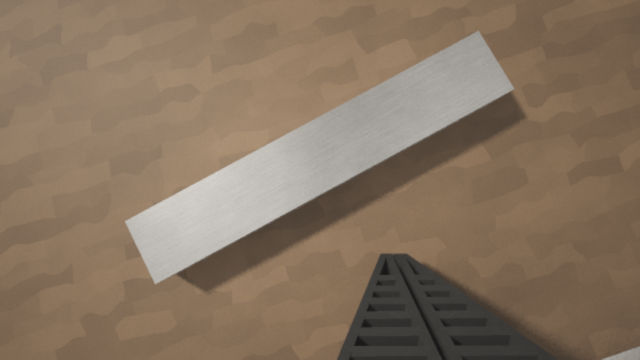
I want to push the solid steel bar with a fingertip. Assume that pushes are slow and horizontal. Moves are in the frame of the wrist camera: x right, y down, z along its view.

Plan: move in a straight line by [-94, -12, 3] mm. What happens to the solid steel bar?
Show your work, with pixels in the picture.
The push goes from [392, 269] to [177, 238].
In the picture, it goes mostly left.
The center of mass is at [320, 158].
The push's line passes below the center of mass.
Pushing left, below the center of mass, turns it clockwise.
Answer: It slides, and turns clockwise by about 10° (seen from above).
